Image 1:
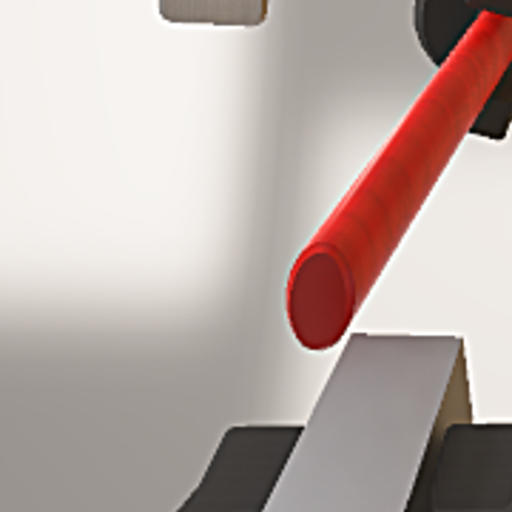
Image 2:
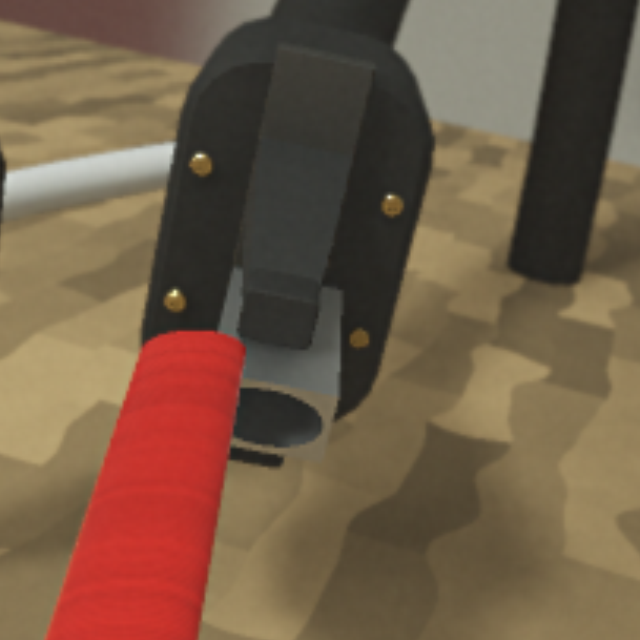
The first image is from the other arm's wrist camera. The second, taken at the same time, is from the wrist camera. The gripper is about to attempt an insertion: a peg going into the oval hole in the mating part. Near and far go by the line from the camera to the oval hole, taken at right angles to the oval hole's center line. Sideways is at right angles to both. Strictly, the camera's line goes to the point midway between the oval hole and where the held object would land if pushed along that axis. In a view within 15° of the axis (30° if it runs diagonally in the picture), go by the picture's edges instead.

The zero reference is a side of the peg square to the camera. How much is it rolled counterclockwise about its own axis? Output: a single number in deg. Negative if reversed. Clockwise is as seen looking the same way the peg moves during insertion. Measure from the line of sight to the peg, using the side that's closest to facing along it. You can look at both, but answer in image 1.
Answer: -18.7

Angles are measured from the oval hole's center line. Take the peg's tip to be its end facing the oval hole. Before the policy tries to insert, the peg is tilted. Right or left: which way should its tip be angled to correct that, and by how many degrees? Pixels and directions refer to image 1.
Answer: Right, 3.8 degrees

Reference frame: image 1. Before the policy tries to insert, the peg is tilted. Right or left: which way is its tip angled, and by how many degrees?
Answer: Left, 3.8 degrees

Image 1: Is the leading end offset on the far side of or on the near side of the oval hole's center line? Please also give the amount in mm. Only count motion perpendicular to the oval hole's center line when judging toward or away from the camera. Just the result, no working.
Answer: 7 mm to the near side

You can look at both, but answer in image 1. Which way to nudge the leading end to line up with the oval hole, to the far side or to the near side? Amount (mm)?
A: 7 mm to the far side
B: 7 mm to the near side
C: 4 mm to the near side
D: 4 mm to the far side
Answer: A

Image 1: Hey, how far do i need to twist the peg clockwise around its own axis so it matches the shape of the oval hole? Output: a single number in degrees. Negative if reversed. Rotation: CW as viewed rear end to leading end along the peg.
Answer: +16.3
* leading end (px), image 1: (317, 302)
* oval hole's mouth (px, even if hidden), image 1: (417, 405)
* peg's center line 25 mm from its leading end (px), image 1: (396, 185)
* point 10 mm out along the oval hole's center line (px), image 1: (439, 345)
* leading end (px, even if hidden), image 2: (193, 350)
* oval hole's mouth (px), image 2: (265, 417)
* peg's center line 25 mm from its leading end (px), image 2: (167, 452)
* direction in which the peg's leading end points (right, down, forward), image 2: [0.00, -0.42, 0.91]
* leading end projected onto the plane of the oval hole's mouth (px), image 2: (195, 344)
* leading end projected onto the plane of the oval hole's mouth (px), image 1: (311, 312)
